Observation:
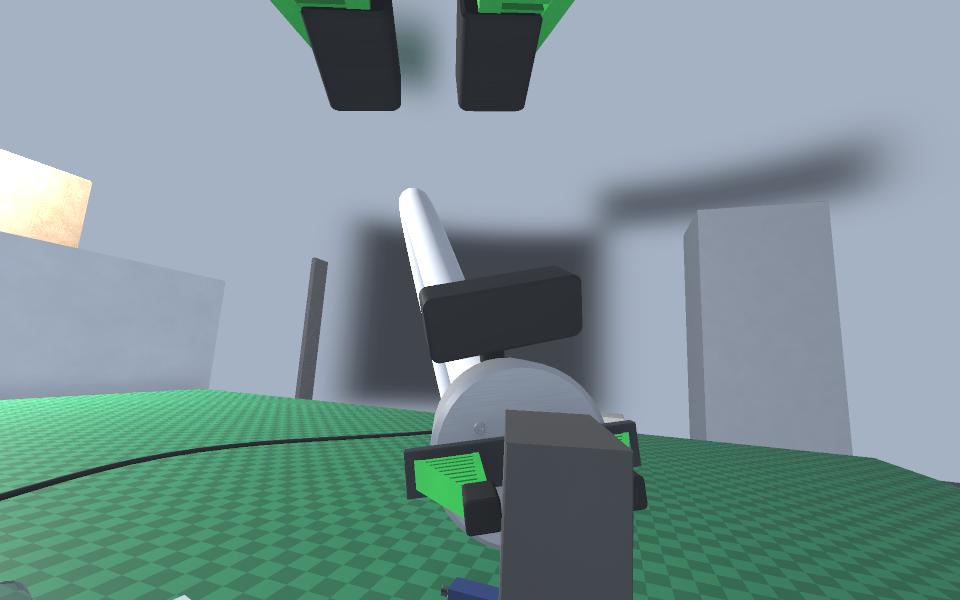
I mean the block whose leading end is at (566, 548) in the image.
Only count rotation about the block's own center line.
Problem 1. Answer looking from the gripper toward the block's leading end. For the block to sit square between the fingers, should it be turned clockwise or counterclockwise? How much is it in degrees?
9° clockwise
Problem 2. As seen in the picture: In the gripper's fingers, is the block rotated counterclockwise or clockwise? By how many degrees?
9° clockwise
